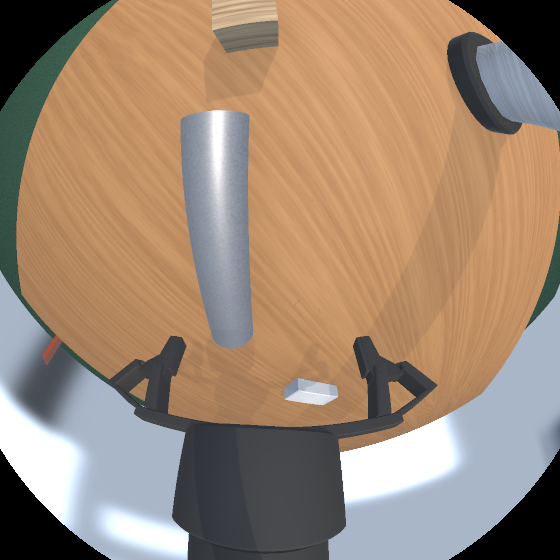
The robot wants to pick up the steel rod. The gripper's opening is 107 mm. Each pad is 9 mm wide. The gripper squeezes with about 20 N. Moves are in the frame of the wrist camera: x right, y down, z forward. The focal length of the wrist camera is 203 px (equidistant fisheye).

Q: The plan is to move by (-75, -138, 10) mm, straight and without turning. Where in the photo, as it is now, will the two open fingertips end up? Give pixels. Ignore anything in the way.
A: (127, 170) and (240, 145)

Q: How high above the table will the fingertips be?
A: -35 mm

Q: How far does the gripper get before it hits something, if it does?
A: About 93 mm

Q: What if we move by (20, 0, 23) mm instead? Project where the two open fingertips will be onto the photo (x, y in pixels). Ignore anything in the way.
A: (223, 334) and (368, 330)

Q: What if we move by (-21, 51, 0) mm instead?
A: (169, 401) and (316, 412)

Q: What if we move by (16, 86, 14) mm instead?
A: (224, 432) and (353, 429)
